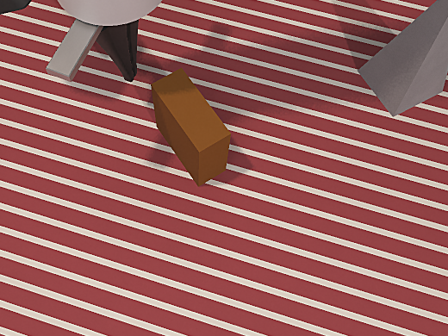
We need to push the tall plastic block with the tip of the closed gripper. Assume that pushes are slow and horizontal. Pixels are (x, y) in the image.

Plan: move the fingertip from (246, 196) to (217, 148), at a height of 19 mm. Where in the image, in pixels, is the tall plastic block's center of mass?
(190, 129)

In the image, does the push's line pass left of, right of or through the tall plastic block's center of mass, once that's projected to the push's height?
Right of it

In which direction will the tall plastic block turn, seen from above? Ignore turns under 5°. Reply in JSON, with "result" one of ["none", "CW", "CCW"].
{"result": "CCW"}
